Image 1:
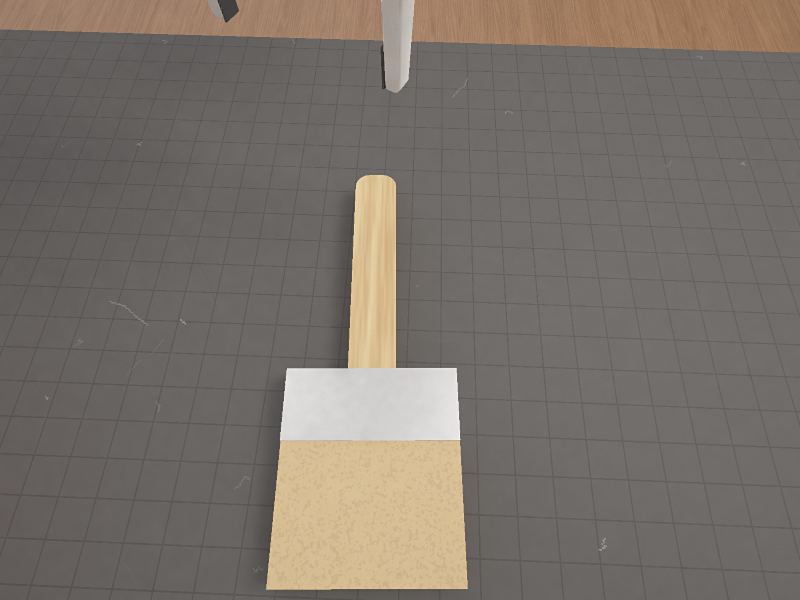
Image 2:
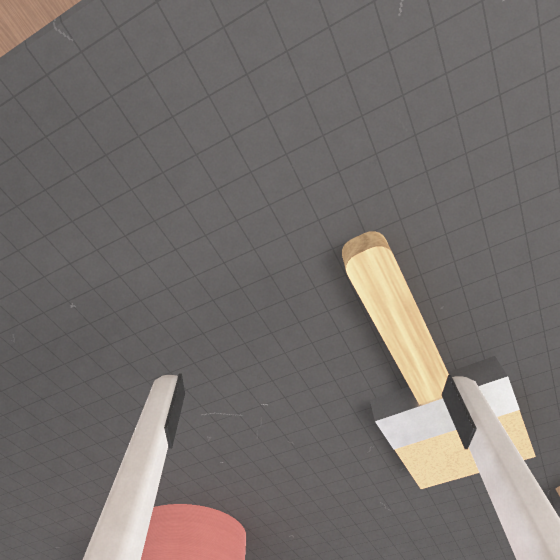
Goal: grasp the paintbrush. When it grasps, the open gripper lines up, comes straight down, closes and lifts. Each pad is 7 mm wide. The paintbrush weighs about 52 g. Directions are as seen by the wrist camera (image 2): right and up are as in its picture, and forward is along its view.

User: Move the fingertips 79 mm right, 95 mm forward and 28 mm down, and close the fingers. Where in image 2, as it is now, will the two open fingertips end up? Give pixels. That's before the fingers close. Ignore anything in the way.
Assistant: (395, 390) and (527, 391)

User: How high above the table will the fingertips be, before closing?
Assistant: 7 mm

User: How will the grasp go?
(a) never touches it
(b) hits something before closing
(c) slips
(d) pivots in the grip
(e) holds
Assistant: e
